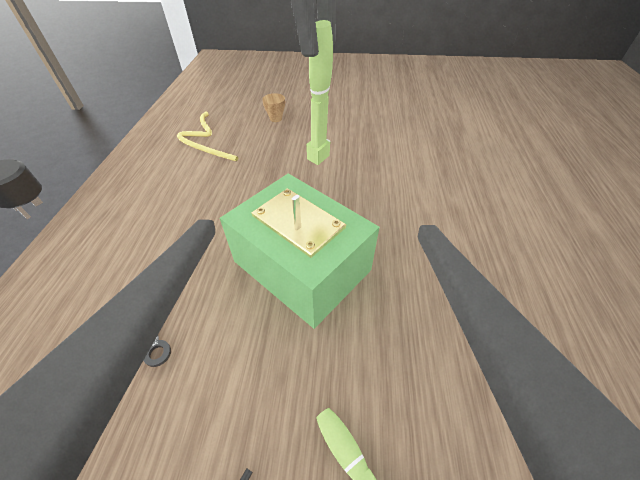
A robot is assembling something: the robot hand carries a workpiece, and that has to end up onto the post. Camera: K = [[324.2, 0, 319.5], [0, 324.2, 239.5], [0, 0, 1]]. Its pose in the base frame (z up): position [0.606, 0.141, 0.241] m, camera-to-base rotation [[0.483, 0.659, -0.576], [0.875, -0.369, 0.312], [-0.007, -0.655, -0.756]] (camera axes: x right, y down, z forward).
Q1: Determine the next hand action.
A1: Swing the workpiece's rear end 6.3° away from the camera, pivoting on its leading end. Roll it 3.3° clockwise, as seen from its rear end. Shift the workpiece 17.2 mm left and 31.0 mm towards the camera. Then guide it straight on.

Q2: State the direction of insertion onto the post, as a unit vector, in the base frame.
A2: [0.00, 0.00, -1.00]

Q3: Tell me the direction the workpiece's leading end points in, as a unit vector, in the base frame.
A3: [-0.11, 0.02, -0.99]

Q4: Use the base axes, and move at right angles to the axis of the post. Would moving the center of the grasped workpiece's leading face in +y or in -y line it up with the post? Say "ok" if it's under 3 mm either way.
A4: -y

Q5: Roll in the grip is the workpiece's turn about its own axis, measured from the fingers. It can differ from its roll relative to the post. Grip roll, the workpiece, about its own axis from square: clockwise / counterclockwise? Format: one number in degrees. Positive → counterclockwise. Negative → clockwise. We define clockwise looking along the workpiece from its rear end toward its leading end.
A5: -11.3

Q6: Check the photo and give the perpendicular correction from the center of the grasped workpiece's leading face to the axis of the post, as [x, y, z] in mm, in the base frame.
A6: [20.4, -29.0, 0.0]

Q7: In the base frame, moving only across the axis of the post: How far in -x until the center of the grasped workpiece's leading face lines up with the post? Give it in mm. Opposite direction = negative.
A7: -20.4
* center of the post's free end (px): [295, 197]
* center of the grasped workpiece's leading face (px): [318, 157]
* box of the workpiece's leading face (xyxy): [306, 149, 329, 165]
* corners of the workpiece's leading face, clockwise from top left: [306, 158], [318, 149], [329, 155], [317, 165]
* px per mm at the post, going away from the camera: 1.0
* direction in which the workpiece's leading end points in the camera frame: [-0.03, 0.57, 0.82]
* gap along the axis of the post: 10.2 mm
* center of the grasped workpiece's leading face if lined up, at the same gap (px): [294, 185]
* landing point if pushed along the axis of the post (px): [318, 168]
